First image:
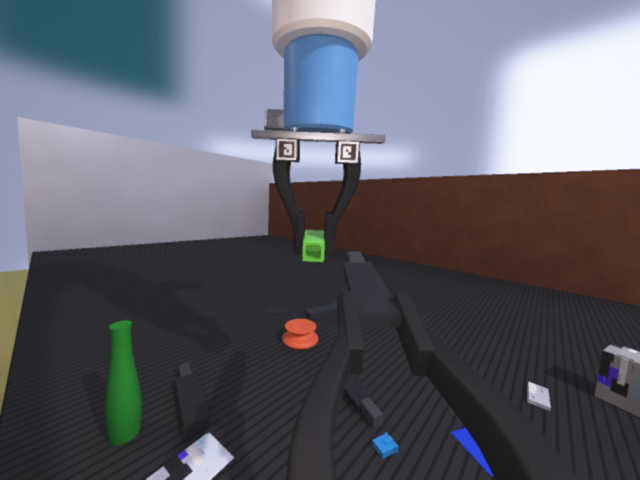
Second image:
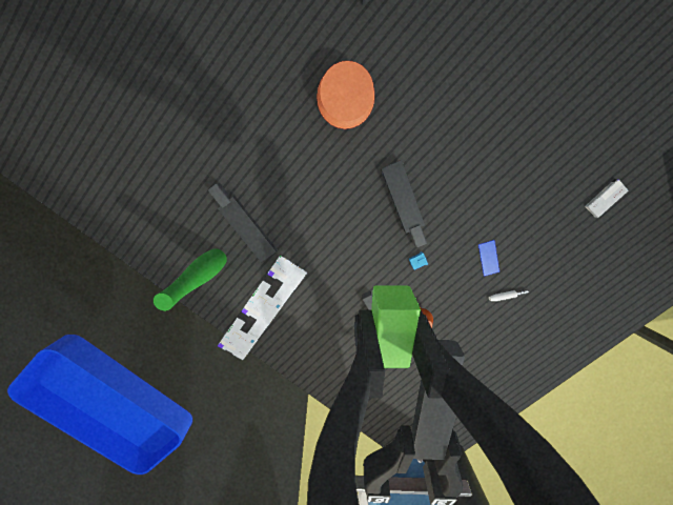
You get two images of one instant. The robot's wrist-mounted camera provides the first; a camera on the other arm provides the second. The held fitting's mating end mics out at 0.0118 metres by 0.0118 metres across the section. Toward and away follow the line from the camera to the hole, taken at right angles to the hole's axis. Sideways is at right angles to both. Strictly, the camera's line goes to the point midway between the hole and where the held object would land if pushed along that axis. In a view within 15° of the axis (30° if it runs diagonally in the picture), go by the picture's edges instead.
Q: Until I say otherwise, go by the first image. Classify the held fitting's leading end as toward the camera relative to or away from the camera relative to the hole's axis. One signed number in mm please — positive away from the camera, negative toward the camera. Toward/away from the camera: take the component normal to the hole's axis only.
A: 10
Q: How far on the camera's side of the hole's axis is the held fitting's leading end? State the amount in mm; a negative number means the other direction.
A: -10
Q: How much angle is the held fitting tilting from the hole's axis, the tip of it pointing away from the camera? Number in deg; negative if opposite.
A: 2
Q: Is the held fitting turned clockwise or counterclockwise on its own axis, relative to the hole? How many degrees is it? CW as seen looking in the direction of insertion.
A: counterclockwise, 2°
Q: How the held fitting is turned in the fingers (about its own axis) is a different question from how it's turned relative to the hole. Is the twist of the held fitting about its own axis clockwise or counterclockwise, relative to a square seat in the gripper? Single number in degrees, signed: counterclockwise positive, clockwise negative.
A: 0
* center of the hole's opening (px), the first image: (313, 251)
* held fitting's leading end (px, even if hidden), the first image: (353, 258)
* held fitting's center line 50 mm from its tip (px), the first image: (364, 283)
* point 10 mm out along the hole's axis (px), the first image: (313, 256)
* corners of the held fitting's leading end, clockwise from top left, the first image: (346, 251), (360, 251), (359, 264), (346, 264)
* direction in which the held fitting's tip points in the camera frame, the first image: [0.01, -0.22, 0.98]
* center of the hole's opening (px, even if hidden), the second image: (388, 353)
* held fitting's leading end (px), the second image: (450, 347)
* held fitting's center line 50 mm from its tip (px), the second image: (435, 411)
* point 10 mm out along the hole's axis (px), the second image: (386, 366)
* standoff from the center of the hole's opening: 0 mm
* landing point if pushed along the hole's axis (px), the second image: (450, 347)
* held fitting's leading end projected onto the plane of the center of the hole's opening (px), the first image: (353, 257)
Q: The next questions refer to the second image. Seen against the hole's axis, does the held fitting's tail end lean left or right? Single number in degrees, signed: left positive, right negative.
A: -1
